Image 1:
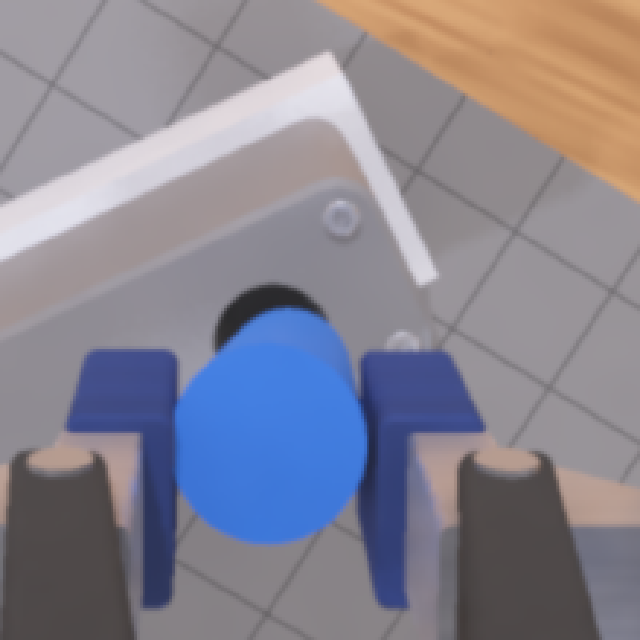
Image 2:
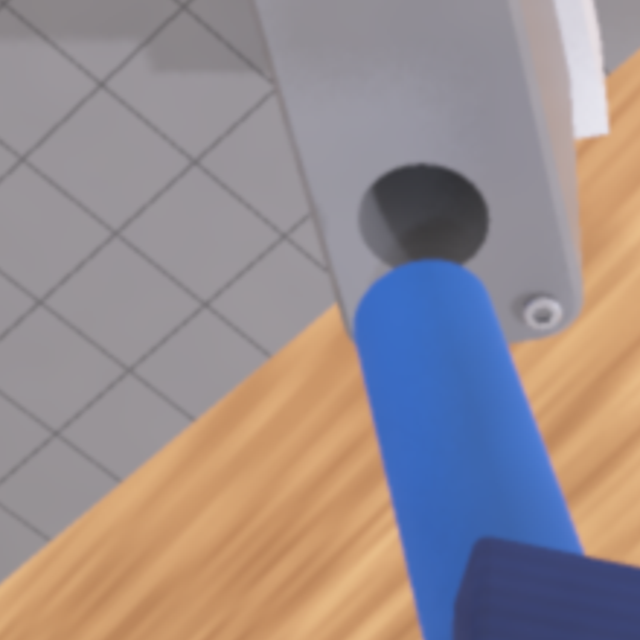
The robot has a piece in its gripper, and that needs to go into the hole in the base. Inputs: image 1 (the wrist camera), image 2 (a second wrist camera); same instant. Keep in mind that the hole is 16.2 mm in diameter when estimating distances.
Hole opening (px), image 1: (273, 342)
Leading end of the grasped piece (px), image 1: (288, 373)
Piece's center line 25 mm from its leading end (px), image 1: (283, 391)
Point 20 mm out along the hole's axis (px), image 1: (278, 387)
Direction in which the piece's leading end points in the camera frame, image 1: [0.04, 0.11, 0.99]
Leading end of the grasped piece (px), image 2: (422, 320)
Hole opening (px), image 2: (423, 220)
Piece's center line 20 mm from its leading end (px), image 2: (457, 435)
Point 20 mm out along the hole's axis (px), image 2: (413, 319)
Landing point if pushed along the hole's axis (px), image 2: (431, 231)
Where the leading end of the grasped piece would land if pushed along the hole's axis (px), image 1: (282, 332)
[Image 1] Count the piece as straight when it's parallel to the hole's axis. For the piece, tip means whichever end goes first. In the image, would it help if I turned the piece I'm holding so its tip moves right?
No
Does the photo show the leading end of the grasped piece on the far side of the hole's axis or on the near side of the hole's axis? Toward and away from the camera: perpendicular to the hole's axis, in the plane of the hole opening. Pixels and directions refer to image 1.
Near side
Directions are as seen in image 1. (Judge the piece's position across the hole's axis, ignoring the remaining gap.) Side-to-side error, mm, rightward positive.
1 mm
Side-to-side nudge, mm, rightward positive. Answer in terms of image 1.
-1 mm
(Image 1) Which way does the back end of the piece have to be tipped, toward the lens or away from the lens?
Away from the lens
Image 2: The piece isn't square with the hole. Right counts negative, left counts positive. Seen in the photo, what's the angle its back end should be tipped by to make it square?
13.3°
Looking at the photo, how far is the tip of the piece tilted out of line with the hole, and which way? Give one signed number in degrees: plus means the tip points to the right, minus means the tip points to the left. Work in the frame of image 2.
-13.3°
